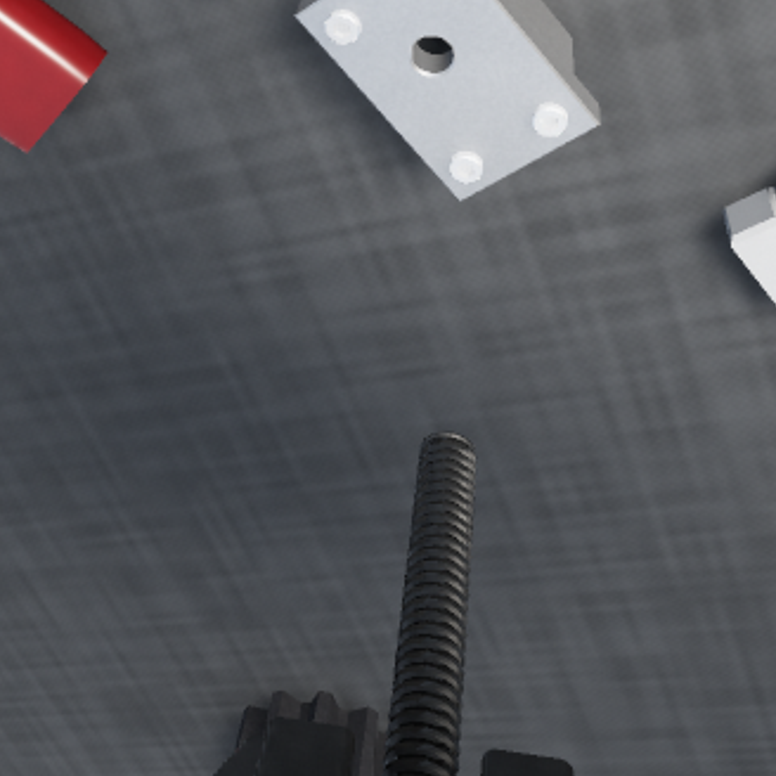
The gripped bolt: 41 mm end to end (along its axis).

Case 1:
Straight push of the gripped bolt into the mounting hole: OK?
No. Shift the gripped bolt 8 mm to the left and 8 mm toward the viewer. Then guide it straight in.
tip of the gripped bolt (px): (448, 450)
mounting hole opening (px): (432, 56)
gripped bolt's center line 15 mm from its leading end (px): (436, 589)
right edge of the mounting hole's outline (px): (453, 59)
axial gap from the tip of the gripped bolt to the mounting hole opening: 64 mm
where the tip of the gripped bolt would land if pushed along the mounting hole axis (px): (479, 106)
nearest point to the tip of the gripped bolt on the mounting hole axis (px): (376, 380)
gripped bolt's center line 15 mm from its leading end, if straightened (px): (436, 589)
